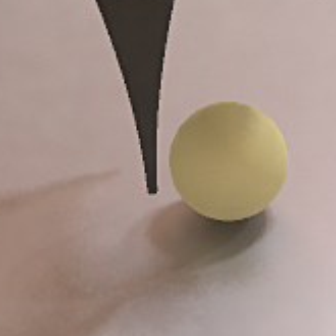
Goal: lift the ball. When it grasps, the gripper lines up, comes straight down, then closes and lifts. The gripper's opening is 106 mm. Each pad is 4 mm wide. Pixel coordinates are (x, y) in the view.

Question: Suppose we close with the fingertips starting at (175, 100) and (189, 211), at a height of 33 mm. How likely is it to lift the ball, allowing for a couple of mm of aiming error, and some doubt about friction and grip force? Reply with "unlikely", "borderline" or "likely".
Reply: unlikely
